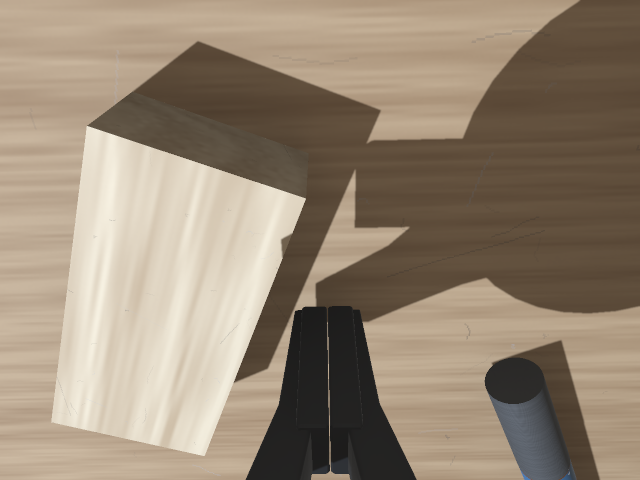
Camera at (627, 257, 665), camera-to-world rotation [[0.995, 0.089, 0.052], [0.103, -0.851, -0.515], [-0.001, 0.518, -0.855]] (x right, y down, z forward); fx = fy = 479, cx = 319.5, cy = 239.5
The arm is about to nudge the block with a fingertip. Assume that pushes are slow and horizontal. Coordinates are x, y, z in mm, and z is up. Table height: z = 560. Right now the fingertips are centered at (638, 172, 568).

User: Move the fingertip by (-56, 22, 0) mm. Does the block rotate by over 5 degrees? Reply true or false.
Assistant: true

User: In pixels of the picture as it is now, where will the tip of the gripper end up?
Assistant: (101, 238)

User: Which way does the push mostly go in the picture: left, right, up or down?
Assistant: left

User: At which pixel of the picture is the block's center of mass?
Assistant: (172, 295)

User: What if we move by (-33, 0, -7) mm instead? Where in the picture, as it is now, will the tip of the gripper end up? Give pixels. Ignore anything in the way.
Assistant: (207, 301)
